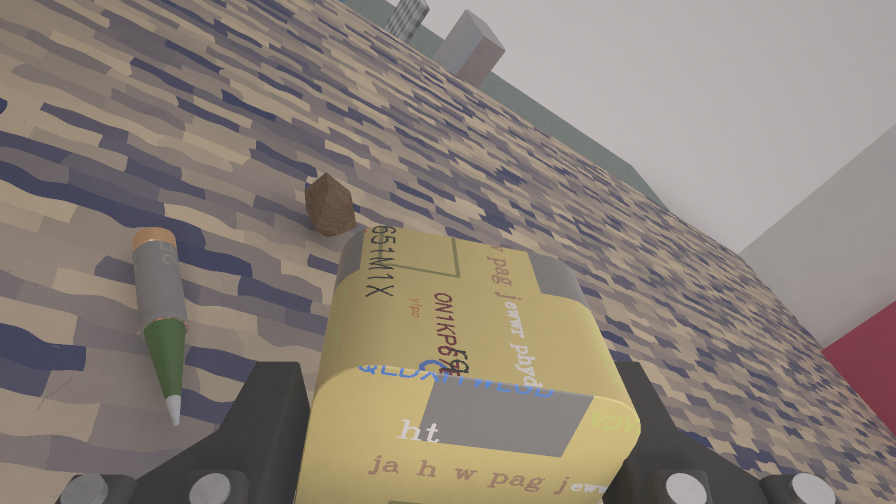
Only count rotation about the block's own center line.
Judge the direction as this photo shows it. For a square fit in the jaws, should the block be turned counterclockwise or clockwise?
counterclockwise
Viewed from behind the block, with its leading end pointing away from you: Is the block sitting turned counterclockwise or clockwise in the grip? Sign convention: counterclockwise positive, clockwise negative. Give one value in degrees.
-14
